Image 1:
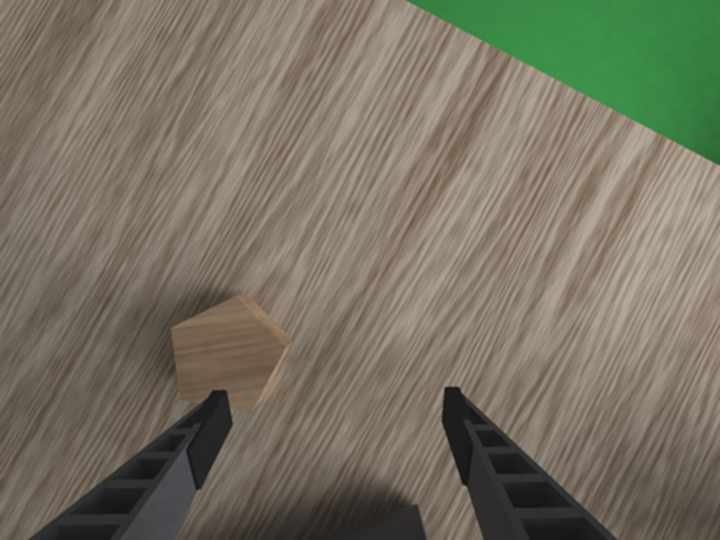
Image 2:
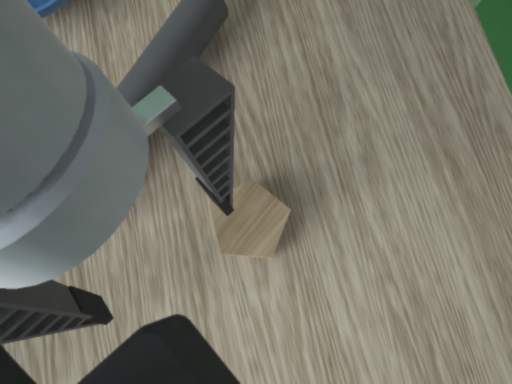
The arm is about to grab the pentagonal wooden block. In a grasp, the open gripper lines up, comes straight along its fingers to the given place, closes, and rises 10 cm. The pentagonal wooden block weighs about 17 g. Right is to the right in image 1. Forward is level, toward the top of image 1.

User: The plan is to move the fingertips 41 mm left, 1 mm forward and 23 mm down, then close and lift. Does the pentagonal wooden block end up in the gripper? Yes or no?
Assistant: Yes

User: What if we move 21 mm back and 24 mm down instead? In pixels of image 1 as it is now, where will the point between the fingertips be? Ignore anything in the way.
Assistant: [340, 428]

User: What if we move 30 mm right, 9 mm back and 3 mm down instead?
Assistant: [410, 424]

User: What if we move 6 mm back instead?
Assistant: [336, 421]

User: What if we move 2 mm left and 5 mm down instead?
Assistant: [332, 400]

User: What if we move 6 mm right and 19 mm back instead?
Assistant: [350, 452]
